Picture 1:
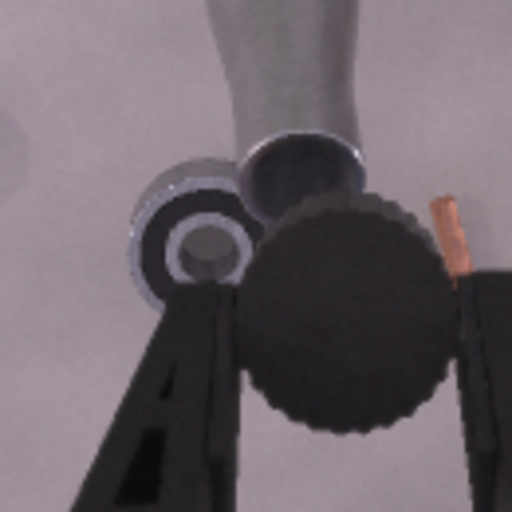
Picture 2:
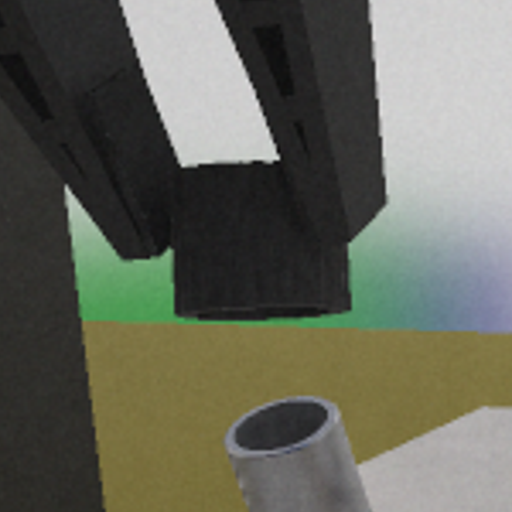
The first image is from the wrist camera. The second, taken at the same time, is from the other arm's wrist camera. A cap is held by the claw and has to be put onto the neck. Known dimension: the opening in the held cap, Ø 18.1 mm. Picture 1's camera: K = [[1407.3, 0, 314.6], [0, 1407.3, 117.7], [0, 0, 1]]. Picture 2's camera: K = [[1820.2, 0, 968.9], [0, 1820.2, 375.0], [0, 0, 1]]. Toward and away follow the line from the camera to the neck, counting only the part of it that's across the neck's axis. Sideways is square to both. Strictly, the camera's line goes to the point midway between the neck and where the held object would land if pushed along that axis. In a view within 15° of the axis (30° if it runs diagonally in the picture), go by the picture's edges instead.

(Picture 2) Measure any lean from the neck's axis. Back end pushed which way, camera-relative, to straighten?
Toward the camera.
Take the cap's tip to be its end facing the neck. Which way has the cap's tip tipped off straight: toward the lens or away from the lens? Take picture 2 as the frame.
Toward the lens, by 30.1°.
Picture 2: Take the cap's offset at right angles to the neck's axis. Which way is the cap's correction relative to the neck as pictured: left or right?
Left
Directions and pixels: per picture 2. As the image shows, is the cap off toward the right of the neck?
Yes
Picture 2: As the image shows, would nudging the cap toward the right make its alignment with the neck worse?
Yes
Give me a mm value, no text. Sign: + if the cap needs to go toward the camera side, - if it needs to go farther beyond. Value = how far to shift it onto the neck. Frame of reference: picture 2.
-2.8
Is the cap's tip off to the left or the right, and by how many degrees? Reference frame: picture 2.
The left, 15.0°
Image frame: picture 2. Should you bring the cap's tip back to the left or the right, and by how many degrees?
The right, 15.0°
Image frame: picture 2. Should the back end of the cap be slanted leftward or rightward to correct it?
It should be slanted leftward.
